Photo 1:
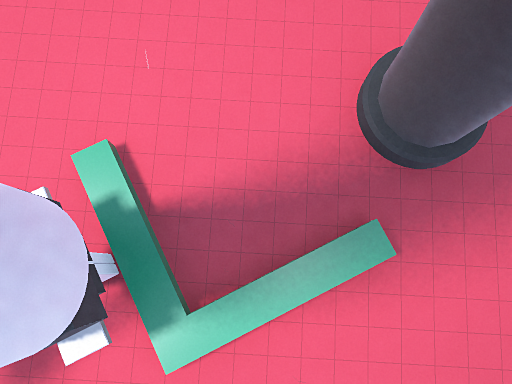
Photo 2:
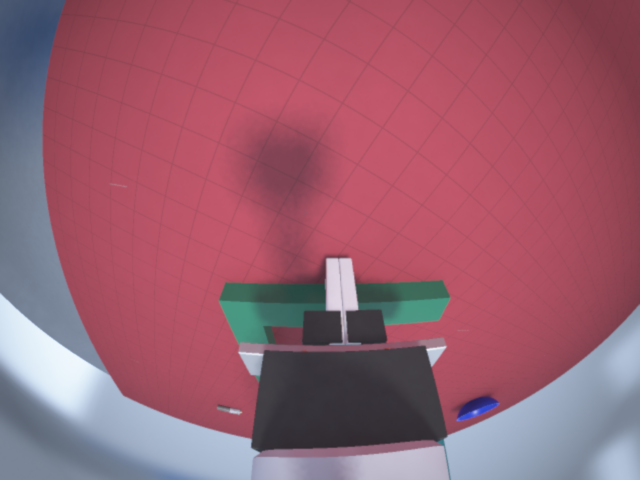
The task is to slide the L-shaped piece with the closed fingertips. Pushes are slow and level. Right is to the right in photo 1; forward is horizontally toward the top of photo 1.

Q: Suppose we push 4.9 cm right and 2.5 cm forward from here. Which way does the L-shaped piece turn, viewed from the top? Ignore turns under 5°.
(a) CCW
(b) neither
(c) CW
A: c
